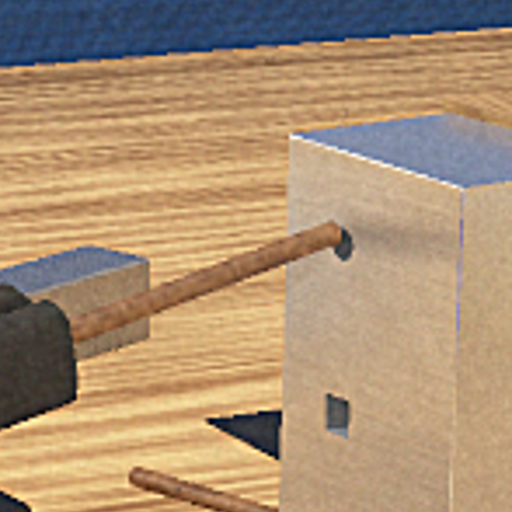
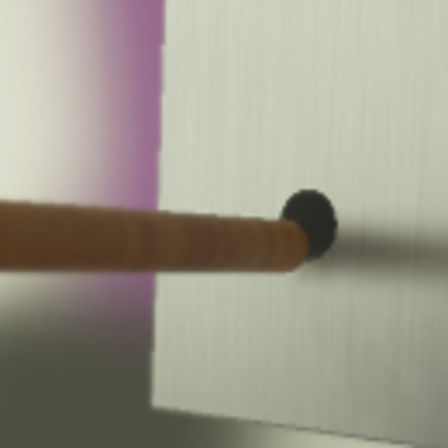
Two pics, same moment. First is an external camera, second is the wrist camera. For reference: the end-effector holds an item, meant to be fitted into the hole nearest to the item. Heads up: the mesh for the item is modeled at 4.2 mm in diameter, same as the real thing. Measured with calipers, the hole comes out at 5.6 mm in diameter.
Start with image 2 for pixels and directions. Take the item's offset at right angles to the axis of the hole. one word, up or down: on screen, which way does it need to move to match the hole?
up

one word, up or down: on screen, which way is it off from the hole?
down

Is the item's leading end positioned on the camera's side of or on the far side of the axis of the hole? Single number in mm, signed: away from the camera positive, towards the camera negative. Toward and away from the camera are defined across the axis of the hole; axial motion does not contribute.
+1.8

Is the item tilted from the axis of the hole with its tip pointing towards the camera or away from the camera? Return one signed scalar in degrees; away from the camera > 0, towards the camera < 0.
+11

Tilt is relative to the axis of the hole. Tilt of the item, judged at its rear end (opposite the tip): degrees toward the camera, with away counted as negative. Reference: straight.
11°
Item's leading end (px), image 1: (334, 232)
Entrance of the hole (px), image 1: (342, 244)
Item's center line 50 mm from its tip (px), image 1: (89, 325)
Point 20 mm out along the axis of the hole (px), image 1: (246, 259)
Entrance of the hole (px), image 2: (307, 225)
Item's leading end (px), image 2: (283, 246)
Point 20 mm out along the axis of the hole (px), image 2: (126, 214)
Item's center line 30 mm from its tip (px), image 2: (51, 238)
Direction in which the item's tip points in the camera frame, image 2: [0.52, -0.03, 0.86]
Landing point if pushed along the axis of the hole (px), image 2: (287, 246)
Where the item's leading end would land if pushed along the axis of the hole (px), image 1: (336, 232)
